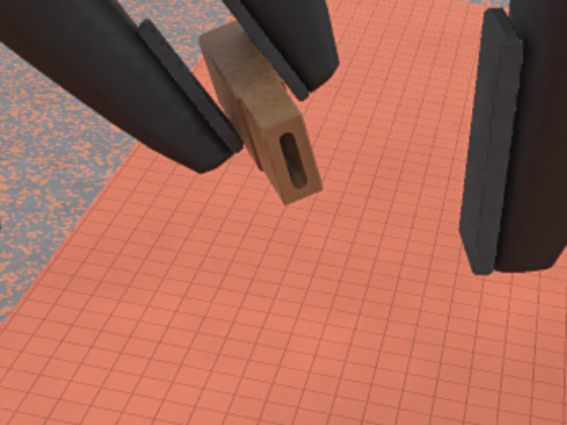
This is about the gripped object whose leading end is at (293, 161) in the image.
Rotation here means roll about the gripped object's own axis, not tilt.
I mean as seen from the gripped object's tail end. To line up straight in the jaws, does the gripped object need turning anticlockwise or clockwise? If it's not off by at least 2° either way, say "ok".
clockwise
